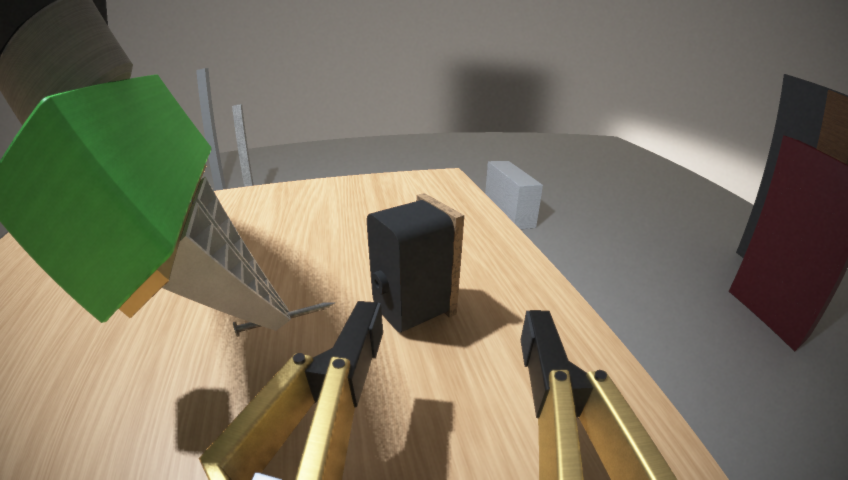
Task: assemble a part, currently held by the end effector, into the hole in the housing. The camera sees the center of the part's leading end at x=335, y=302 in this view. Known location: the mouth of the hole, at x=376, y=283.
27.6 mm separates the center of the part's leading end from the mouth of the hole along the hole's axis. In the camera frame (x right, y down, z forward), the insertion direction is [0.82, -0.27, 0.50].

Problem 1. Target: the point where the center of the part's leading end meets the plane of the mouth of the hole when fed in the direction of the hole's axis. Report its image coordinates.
x=376, y=287
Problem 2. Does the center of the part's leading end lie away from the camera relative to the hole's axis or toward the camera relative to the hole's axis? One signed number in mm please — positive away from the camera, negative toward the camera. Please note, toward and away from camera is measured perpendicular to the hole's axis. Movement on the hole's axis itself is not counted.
2.0
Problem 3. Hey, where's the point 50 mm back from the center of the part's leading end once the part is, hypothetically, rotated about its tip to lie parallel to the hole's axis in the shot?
x=254, y=331
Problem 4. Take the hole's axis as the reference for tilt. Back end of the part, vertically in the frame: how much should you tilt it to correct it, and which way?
4°, down
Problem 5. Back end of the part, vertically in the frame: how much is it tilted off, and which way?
4°, up
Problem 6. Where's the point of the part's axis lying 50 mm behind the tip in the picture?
x=252, y=324
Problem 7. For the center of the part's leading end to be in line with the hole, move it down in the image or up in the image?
up
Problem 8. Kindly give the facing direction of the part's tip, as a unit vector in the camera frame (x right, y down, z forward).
[0.90, -0.23, 0.37]
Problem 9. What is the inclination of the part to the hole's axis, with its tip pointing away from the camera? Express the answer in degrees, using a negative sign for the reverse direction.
-8
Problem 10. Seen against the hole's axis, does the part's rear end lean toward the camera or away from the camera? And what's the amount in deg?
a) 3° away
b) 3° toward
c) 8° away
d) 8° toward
c
